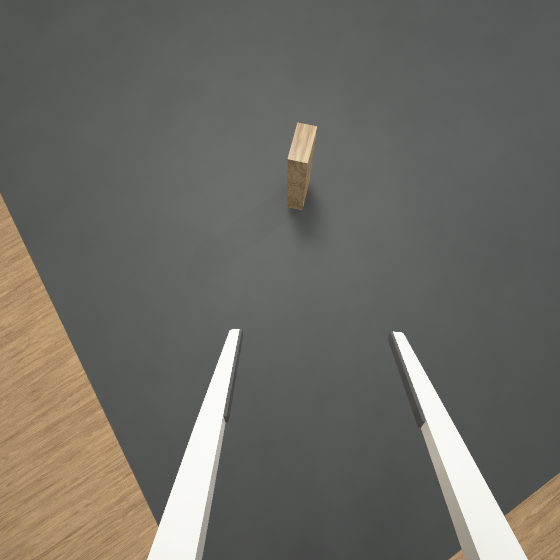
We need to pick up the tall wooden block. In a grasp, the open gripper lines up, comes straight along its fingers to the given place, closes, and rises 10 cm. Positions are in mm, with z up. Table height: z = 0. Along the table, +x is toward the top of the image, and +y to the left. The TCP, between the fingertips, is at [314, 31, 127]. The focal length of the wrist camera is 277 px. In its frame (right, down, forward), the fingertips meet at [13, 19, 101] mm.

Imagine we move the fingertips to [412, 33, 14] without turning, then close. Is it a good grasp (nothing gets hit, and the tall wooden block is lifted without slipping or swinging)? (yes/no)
no
